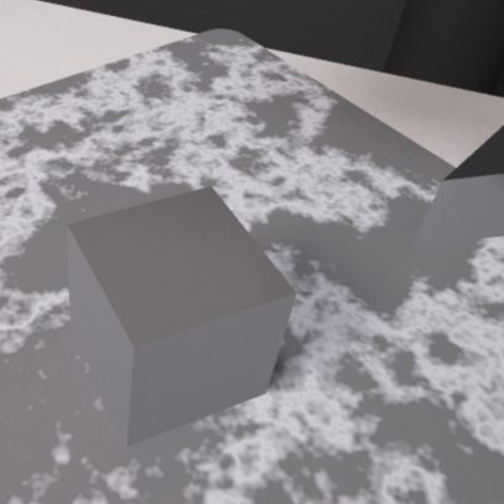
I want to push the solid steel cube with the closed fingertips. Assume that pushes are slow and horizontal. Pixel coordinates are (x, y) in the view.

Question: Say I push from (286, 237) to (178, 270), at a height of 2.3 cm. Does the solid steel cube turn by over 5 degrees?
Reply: Yes.
